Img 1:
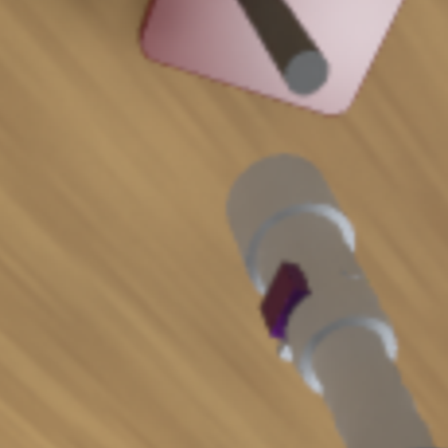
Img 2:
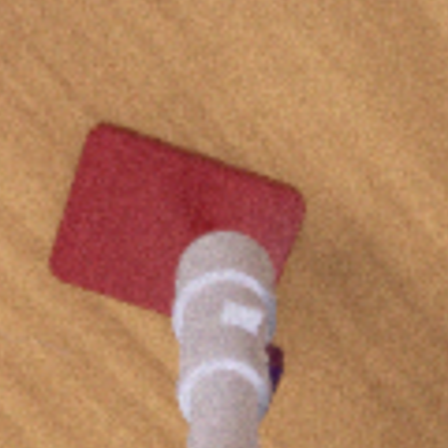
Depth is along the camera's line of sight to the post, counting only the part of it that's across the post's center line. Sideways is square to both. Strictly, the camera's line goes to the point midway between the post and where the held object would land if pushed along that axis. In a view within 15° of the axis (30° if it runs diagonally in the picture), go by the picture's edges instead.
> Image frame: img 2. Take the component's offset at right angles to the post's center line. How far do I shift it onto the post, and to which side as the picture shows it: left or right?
2 mm to the left
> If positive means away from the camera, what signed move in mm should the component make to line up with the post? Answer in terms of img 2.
+16 mm
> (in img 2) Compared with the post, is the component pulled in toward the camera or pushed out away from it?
Pulled in
